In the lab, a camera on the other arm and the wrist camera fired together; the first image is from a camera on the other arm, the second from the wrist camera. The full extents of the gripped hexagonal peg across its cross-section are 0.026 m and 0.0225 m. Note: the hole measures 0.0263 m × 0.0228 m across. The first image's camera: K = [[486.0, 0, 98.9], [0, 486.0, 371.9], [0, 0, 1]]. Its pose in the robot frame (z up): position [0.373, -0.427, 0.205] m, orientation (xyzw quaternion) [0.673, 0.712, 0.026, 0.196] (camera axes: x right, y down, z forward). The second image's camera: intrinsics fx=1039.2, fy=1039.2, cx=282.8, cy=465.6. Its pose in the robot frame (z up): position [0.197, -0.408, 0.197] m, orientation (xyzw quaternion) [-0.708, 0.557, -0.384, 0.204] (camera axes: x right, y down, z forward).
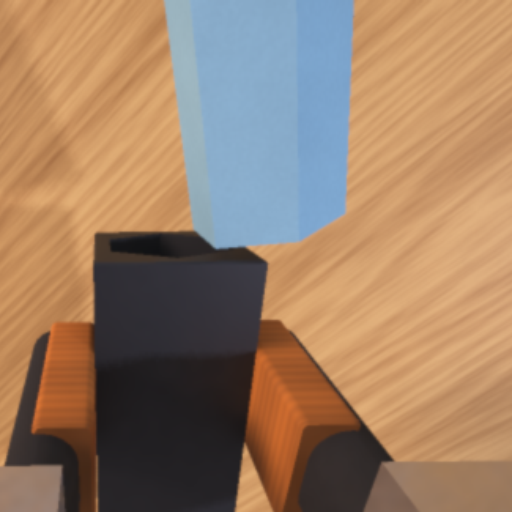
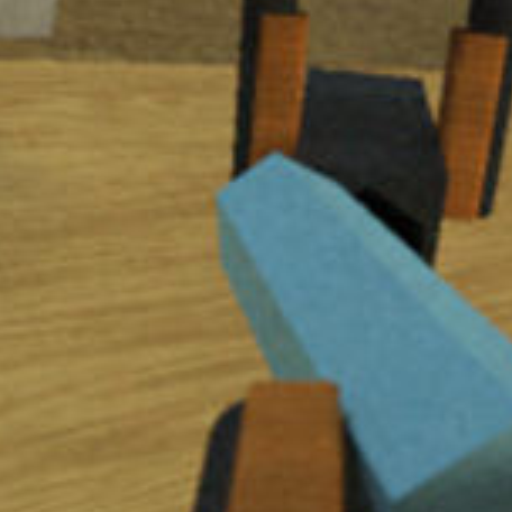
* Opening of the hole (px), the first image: (168, 244)
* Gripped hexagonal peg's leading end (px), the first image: (264, 221)
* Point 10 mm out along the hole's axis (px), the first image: (170, 189)
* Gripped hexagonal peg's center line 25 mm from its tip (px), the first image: (256, 61)
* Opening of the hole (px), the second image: (361, 253)
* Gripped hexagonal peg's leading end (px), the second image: (278, 224)
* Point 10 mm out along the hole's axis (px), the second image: (361, 273)
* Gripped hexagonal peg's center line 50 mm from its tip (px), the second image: (338, 305)
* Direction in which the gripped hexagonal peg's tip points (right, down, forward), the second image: [-0.18, -0.44, 0.88]
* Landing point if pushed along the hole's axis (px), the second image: (279, 215)
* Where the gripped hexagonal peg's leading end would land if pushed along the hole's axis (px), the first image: (261, 249)
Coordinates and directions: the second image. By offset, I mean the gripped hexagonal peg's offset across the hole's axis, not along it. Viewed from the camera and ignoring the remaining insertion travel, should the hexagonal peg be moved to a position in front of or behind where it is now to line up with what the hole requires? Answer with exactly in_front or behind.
behind
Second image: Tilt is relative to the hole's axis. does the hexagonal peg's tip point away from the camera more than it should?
yes
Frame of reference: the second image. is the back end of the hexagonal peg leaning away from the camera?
no
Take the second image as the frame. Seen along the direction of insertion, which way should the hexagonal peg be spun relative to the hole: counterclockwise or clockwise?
It should be spun clockwise.
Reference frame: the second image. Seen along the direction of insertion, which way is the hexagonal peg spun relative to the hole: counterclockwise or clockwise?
It's spun counterclockwise.
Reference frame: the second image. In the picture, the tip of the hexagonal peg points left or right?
left
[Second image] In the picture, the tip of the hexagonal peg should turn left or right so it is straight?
right
